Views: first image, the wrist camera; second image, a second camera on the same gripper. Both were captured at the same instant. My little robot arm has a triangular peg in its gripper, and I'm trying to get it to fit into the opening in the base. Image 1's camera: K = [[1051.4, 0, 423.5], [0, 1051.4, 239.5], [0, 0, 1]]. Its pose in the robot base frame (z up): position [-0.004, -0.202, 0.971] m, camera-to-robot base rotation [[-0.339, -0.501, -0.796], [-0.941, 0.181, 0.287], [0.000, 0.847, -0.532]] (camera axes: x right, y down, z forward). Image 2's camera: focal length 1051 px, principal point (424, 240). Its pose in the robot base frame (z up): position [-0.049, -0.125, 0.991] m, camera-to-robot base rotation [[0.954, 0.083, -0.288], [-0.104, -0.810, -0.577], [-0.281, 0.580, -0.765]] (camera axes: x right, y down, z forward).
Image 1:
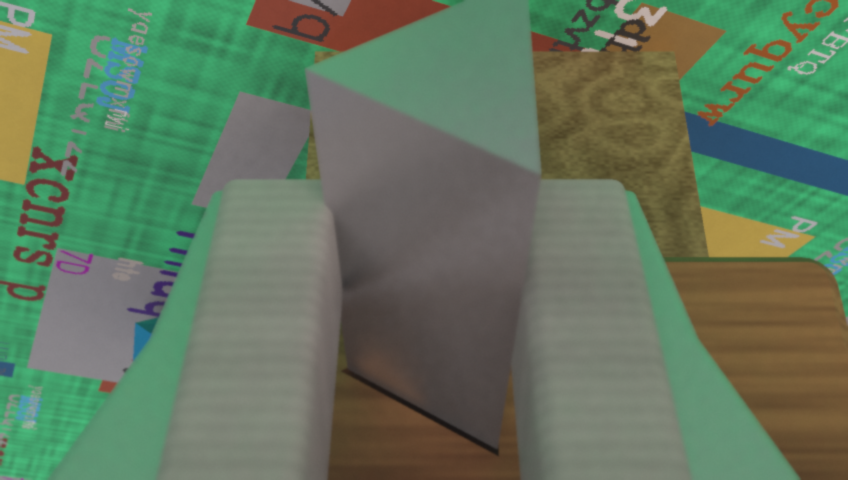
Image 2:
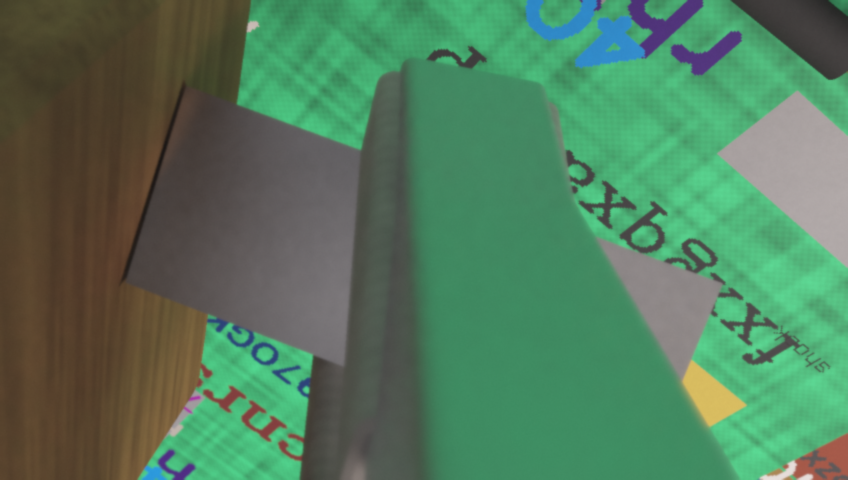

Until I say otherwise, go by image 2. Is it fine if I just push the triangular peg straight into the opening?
Yes. It's lined up and straight, so slide it straight in.
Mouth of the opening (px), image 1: (443, 371)
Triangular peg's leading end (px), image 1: (445, 368)
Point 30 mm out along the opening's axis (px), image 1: (450, 204)
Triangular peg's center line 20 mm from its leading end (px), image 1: (449, 266)
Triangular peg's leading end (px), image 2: (176, 180)
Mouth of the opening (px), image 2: (174, 179)
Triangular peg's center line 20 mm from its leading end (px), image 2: (394, 262)
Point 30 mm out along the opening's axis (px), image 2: (502, 304)
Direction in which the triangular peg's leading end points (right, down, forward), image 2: [-0.93, -0.35, 0.07]
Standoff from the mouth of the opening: 0.2 mm
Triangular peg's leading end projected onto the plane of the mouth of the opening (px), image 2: (174, 180)
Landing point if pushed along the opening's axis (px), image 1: (445, 369)
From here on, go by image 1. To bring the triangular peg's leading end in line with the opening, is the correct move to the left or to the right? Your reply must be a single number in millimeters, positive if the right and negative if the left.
-0.1
